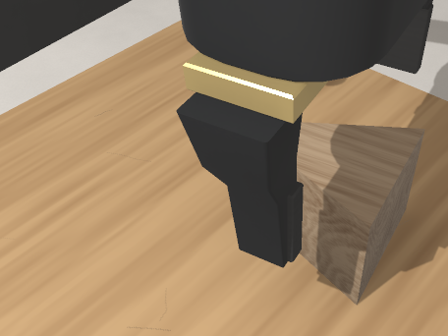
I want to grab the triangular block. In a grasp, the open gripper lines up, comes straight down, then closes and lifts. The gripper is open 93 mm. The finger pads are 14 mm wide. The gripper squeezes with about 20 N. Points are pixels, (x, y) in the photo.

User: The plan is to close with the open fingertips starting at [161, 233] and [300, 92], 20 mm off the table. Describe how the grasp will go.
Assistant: It's held firmly, and lifts cleanly.
